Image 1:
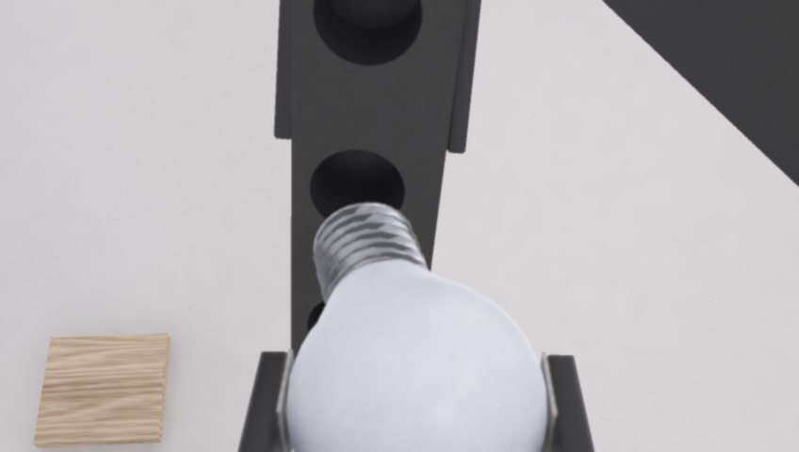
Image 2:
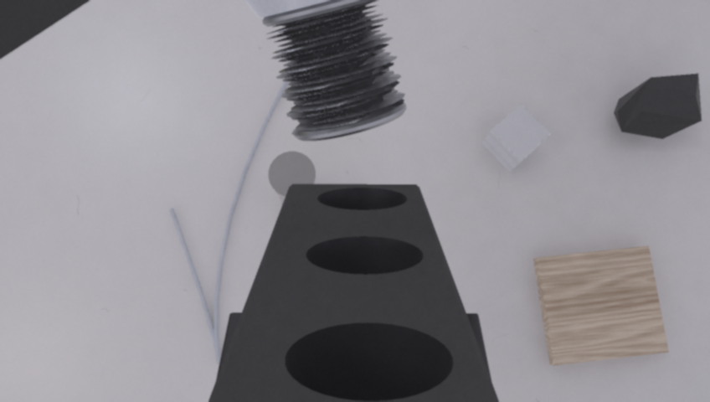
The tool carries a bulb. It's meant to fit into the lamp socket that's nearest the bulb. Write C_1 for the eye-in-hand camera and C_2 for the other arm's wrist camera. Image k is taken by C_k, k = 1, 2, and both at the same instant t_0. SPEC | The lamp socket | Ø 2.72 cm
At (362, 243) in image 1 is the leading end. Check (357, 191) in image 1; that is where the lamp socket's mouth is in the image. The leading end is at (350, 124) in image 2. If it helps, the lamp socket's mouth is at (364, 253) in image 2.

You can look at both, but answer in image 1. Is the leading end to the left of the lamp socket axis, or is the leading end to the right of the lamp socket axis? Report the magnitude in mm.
Right, 3.0 mm
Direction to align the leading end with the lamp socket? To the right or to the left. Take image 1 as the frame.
Left
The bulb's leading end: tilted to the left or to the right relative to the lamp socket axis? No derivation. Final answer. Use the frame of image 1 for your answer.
Left
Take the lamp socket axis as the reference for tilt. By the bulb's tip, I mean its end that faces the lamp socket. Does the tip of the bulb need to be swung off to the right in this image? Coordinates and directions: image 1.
Yes.
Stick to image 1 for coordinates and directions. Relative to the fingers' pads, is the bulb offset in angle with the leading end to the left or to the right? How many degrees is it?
Left, 14.1°
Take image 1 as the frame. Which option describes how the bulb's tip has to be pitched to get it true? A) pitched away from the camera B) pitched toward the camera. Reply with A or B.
B
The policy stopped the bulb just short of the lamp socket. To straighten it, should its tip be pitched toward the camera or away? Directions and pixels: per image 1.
Its tip should be pitched toward the camera.
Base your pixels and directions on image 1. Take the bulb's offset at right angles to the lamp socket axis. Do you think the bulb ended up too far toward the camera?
Yes
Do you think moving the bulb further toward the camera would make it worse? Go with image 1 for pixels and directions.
Yes
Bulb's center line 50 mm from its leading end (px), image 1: (408, 381)
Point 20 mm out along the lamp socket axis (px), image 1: (352, 231)
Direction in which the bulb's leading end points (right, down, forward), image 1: [-0.22, -0.55, 0.81]
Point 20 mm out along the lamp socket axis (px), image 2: (365, 169)
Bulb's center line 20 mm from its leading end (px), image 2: (327, 31)
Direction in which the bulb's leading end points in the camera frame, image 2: [0.24, 0.93, 0.29]
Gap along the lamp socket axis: 30.9 mm
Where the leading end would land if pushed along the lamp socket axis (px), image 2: (350, 260)
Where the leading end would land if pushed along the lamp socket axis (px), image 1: (369, 179)
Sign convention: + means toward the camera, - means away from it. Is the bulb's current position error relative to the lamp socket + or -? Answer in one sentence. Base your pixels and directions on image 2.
The error is +.
